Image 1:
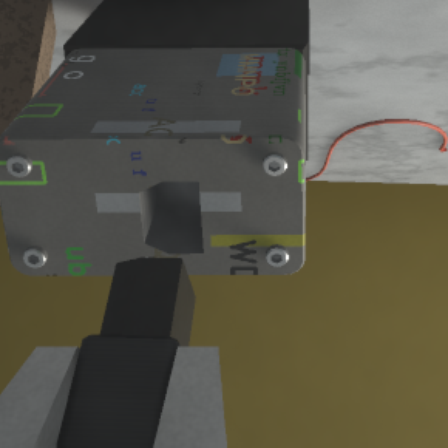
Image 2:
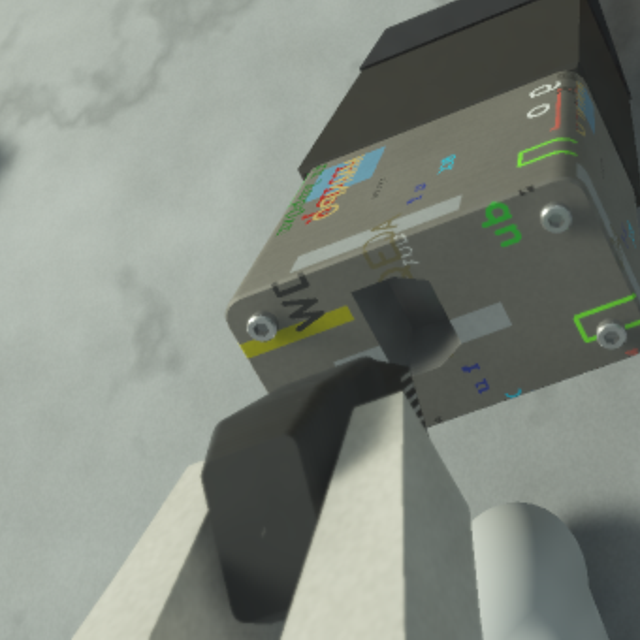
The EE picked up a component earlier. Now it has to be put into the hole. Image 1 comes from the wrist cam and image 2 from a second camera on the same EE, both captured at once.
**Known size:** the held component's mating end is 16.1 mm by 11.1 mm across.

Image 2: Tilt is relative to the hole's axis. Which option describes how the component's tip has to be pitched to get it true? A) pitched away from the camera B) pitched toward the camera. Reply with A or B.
B
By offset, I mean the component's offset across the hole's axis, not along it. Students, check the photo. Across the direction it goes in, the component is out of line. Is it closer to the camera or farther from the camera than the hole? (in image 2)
Farther
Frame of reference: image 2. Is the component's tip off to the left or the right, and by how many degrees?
The right, 15.2°
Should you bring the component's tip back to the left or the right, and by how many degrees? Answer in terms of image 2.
The left, 15.2°
